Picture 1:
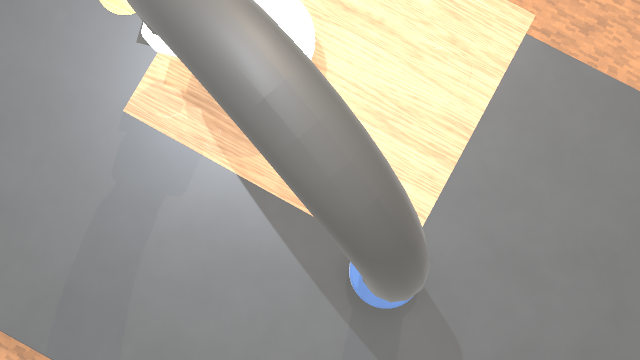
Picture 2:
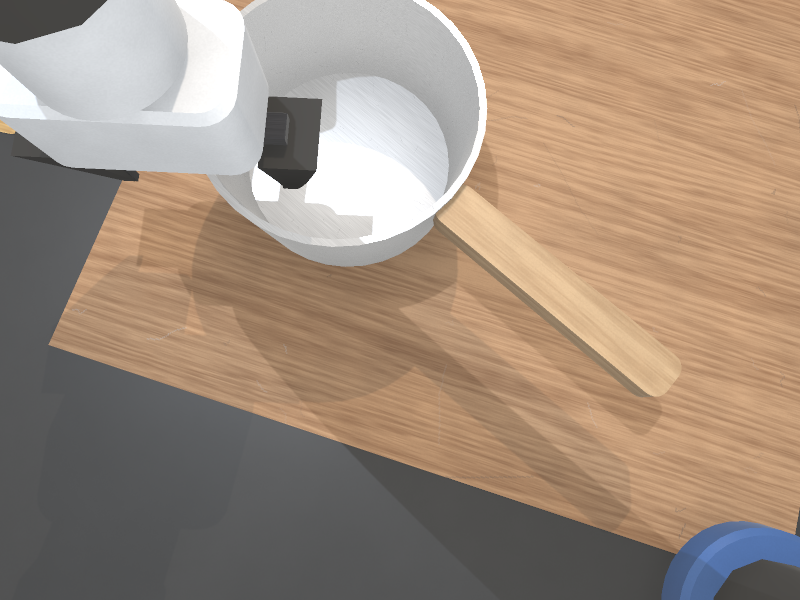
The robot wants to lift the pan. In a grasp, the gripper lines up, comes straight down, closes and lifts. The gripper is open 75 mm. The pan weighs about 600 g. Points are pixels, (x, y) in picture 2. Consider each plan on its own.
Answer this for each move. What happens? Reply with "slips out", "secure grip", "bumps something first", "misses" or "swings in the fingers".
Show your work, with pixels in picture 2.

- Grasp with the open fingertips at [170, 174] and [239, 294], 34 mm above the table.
Way in: clear.
Between the pads: nothing. They close 16 mm to the side of it.
Answer: misses

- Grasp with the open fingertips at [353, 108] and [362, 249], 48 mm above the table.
Way in: a finger hits the pan at [355, 238].
Answer: bumps something first
